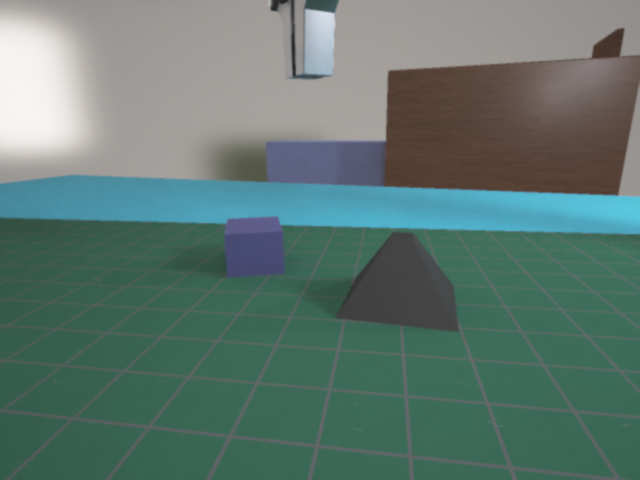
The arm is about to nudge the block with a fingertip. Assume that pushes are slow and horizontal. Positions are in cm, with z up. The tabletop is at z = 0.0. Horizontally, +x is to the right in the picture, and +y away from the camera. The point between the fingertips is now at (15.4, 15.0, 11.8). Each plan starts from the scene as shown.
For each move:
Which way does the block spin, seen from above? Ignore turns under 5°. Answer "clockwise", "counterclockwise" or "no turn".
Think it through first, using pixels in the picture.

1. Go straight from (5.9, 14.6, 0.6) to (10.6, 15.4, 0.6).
Center of mass: (254, 244)
Path: (163, 267) to (239, 262)
Looking along the push, its line passes 1.0 cm right of the center of mass.
Pushing on the right turns it counterclockwise.
Answer: counterclockwise

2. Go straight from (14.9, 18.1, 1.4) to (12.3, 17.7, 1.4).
Center of mass: (254, 244)
Path: (305, 238) to (269, 240)
Looking along the push, its line passes 0.9 cm right of the center of mass.
Pushing on the right turns it counterclockwise.
Answer: counterclockwise

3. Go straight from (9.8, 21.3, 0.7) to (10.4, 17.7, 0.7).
Center of mass: (254, 244)
Path: (244, 236) to (243, 249)
Looking along the push, its line passes 0.8 cm right of the center of mass.
Pushing on the right turns it counterclockwise.
Answer: counterclockwise

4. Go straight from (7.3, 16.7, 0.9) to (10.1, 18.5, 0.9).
Center of mass: (254, 244)
Path: (195, 252) to (241, 244)
Looking along the push, its line passes 2.3 cm left of the center of mass.
Pushing on the left turns it clockwise.
Answer: clockwise

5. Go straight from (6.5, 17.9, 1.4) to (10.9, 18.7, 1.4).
Center of mass: (254, 244)
Path: (188, 240) to (251, 236)
Looking along the push, its line passes 2.2 cm left of the center of mass.
Pushing on the left turns it clockwise.
Answer: clockwise
